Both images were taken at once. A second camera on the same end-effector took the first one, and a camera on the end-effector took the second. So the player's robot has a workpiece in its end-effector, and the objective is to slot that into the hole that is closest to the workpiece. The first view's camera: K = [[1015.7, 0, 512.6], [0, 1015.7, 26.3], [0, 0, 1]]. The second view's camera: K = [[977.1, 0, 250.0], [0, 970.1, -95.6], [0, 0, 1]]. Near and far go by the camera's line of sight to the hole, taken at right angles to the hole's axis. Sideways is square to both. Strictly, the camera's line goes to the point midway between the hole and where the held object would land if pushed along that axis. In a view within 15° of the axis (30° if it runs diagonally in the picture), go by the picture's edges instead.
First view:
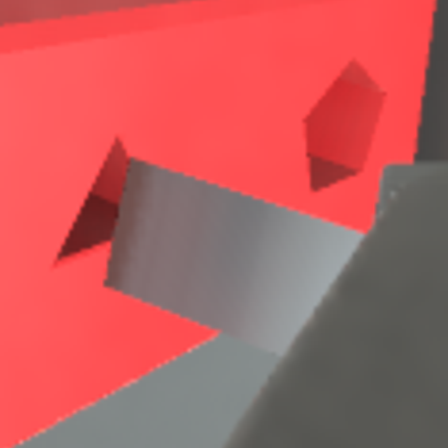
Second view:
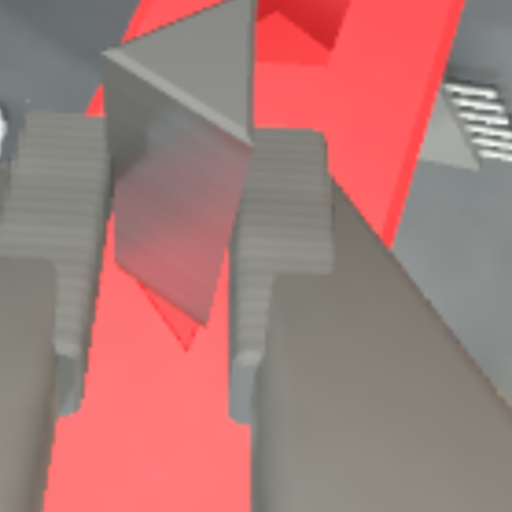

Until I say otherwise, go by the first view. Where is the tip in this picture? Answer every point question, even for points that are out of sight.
(139, 214)

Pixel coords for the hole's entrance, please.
(115, 206)

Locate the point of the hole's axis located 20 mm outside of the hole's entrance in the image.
(298, 282)

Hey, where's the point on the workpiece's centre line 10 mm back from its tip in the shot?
(234, 249)

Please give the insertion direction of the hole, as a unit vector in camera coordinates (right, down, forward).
[-0.88, -0.22, 0.42]

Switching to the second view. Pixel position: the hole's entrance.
(178, 277)

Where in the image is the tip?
(178, 271)

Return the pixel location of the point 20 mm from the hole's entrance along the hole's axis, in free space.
(179, 234)

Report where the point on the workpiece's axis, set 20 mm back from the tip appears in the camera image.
(186, 207)

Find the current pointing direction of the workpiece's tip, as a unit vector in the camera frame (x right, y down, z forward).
[-0.09, 0.58, 0.81]

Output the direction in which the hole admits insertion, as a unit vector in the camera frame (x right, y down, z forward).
[-0.06, 0.52, 0.85]

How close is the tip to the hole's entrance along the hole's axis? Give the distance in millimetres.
2.7 mm

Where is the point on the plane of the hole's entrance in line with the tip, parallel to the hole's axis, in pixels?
(178, 276)

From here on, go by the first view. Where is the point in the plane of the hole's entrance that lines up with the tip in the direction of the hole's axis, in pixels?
(116, 205)

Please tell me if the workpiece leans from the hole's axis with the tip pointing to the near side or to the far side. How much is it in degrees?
4 deg to the near side

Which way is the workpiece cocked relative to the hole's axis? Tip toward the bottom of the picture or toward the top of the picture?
Down

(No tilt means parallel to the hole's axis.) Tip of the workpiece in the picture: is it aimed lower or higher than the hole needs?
lower

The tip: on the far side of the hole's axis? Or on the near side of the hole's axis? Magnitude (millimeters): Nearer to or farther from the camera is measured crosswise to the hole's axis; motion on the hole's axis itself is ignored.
0.0 mm

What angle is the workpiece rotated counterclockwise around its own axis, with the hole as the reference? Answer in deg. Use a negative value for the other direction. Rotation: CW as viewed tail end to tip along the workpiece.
19

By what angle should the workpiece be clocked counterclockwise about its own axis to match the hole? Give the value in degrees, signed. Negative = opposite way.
-19
